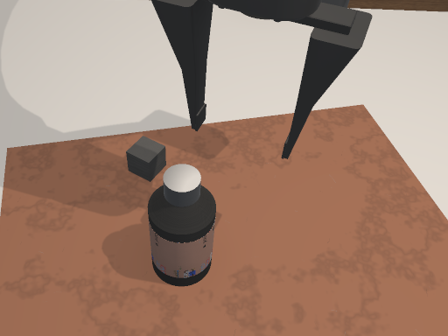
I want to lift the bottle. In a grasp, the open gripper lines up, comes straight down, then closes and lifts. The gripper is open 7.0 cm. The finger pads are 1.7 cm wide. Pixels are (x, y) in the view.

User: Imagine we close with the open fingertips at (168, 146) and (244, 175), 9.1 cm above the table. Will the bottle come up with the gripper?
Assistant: No
